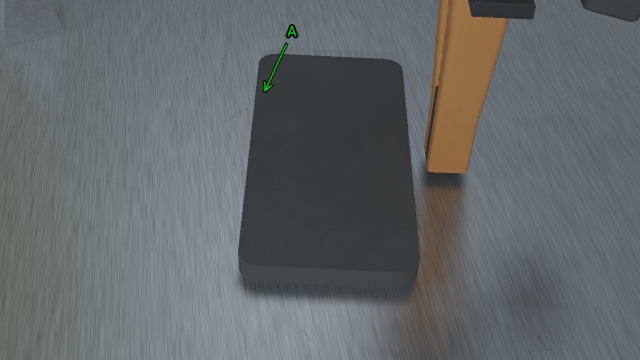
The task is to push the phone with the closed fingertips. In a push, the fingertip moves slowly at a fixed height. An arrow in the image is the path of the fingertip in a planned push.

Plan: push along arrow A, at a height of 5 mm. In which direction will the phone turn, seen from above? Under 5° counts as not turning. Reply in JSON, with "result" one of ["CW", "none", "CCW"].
{"result": "CCW"}
